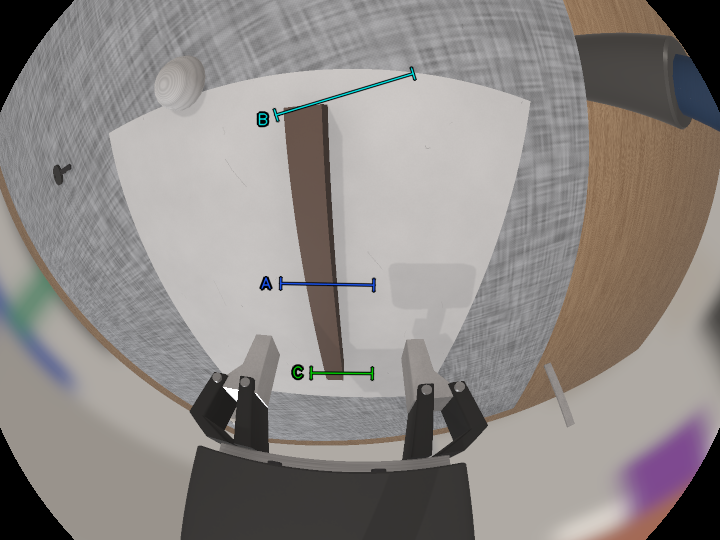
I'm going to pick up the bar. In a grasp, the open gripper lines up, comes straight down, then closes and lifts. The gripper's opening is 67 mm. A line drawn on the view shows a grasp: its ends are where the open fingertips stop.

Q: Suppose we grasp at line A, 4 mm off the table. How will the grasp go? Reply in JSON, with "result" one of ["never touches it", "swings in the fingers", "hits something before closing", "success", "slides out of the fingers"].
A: {"result": "success"}
